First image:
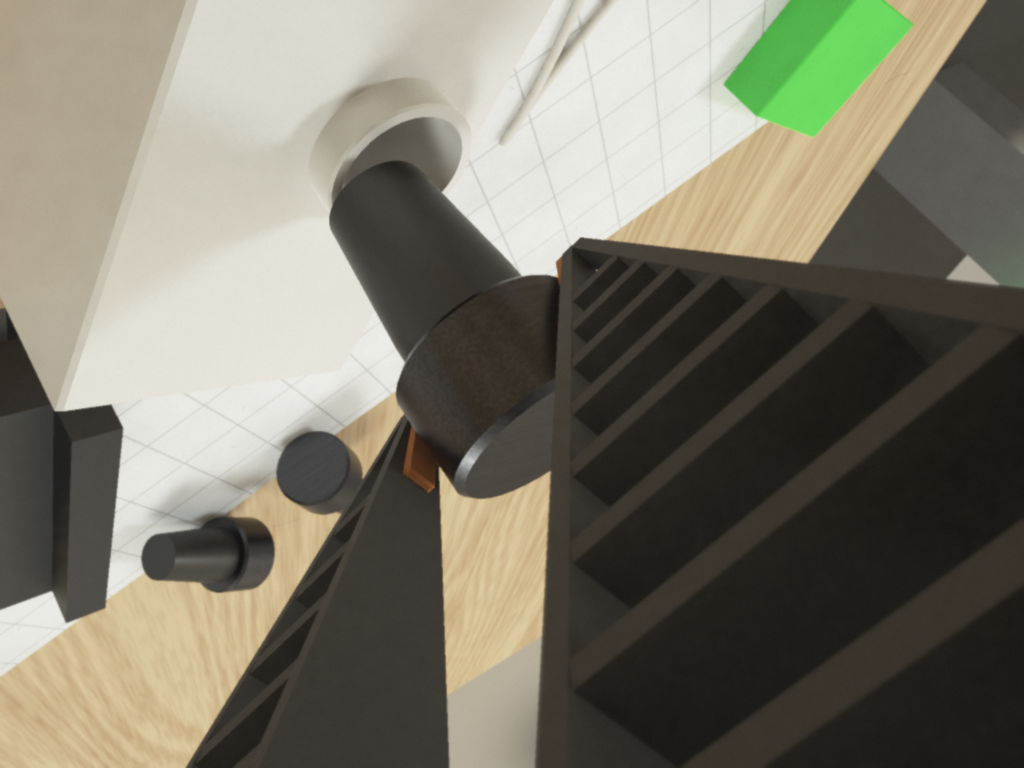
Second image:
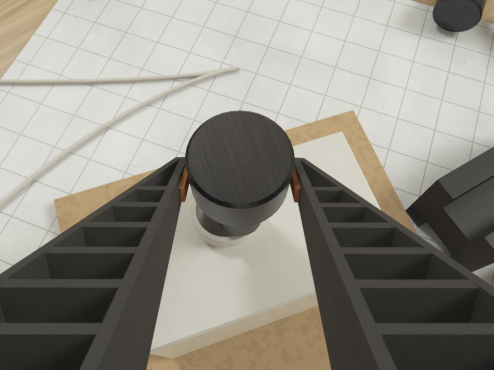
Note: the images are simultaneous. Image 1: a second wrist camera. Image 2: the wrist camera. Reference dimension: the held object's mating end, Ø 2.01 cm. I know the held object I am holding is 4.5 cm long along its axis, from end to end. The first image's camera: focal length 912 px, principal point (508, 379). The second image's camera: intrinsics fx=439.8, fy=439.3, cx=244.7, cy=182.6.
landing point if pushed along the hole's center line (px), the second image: (239, 216)
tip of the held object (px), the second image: (239, 214)
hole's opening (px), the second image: (225, 208)
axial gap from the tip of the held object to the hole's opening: 2 mm
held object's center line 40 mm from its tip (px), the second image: (239, 164)
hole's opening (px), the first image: (403, 174)
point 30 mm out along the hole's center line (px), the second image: (222, 173)
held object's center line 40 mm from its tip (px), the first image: (527, 405)
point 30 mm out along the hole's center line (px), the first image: (513, 316)
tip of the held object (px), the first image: (377, 203)
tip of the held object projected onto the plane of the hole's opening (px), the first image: (370, 193)
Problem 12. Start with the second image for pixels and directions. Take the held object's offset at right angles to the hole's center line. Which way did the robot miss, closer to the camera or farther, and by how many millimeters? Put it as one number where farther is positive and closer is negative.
-3 mm
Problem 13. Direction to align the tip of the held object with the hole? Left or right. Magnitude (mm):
left, 5 mm
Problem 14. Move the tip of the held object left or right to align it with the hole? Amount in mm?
left, 5 mm
